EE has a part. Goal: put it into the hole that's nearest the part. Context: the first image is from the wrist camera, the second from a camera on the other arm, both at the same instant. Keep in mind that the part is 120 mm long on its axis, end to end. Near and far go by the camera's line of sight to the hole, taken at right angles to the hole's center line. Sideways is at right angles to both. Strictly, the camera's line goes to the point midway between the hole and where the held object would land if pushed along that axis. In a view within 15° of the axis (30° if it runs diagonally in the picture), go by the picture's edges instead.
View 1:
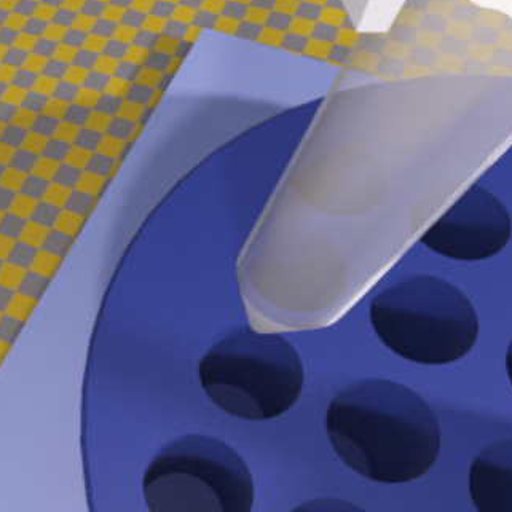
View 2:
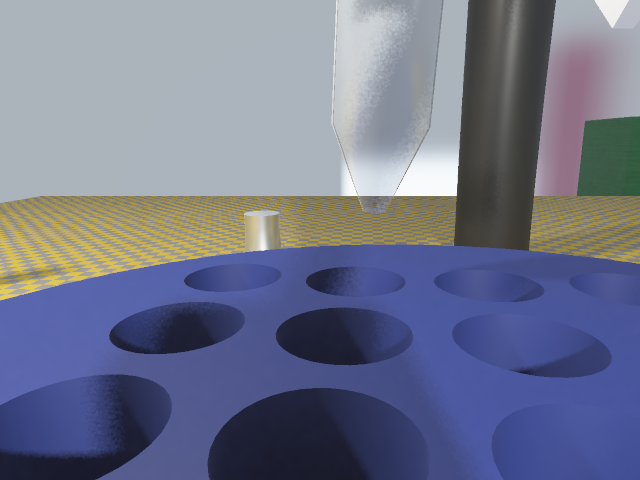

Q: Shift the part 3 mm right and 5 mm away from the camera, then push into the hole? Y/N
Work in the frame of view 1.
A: No. That move goes the wrong way. Swing the part's top 5 degrees left and 4 degrees toward the camera, pivoting on its leading end. Move the part 3 mm right and 5 mm toward the camera. Then slide it straight in.
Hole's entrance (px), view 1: (250, 371)
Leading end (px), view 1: (261, 322)
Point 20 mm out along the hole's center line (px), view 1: (264, 344)
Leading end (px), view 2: (374, 210)
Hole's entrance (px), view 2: (355, 280)
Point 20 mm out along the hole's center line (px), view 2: (355, 215)
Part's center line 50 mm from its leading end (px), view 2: (387, 29)
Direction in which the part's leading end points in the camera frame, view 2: [-0.03, 0.95, 0.31]
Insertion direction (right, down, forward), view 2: [0.01, 0.98, 0.21]
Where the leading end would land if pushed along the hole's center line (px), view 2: (373, 277)
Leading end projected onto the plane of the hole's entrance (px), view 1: (246, 351)
